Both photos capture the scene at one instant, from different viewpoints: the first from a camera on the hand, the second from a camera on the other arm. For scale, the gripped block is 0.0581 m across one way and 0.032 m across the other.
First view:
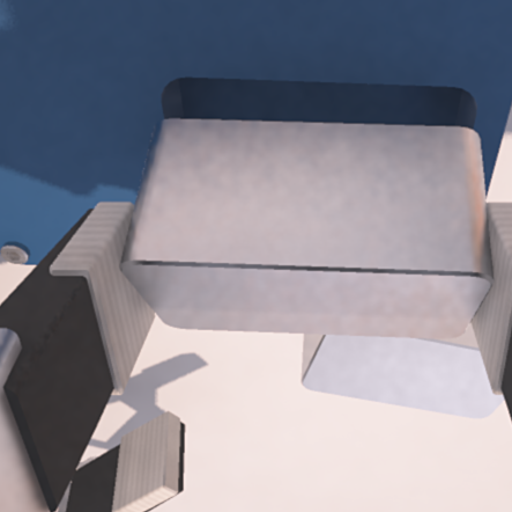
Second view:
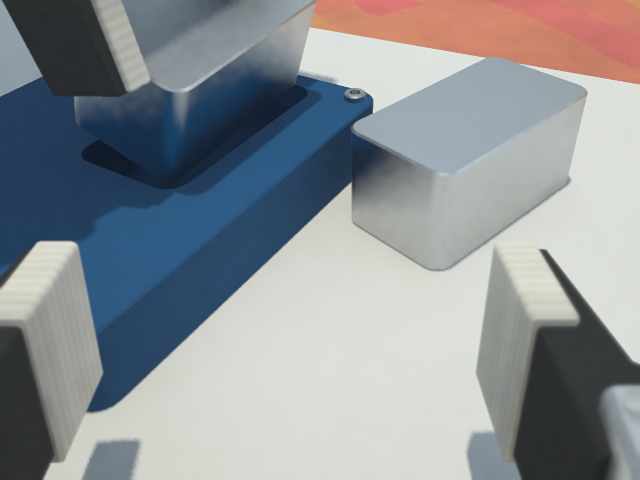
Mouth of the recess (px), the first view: [318, 157]
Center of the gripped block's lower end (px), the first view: [318, 171]
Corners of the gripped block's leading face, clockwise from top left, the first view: [151, 117], [480, 126], [451, 214], [191, 205]
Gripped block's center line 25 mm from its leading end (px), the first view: [309, 291]
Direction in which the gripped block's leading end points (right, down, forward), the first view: [0.04, -0.87, 0.50]
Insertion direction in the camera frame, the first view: [0.00, -0.65, 0.76]
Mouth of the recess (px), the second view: [201, 120]
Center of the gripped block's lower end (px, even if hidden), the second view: [194, 98]
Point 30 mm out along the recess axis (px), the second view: [183, 10]
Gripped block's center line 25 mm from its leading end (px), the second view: [203, 17]
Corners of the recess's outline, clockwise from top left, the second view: [71, 155], [222, 65], [315, 90], [172, 194]
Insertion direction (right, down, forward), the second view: [0.04, 0.77, 0.63]
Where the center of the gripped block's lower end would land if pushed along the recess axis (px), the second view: [198, 119]
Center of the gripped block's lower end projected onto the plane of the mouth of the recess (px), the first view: [319, 152]
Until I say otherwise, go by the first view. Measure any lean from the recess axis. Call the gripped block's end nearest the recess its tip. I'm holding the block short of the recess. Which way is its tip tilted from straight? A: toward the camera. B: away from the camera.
A
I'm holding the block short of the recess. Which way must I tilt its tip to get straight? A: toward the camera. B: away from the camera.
B
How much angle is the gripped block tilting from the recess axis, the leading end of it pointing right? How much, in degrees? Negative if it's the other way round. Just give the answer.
1.3
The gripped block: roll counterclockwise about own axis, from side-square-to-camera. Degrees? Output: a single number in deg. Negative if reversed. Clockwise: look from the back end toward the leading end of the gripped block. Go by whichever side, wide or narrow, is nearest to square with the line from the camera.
4.2
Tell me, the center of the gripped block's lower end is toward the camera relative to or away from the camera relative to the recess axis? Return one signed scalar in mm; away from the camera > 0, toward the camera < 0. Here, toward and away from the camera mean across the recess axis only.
-1.2
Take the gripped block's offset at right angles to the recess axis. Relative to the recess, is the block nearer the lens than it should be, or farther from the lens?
Nearer
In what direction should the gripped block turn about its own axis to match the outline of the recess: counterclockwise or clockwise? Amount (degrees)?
Clockwise, 2.3°
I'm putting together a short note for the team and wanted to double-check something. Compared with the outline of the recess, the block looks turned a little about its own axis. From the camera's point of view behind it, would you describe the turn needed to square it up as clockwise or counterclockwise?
Clockwise
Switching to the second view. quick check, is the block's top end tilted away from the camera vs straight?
no
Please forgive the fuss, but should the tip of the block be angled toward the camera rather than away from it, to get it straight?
Yes
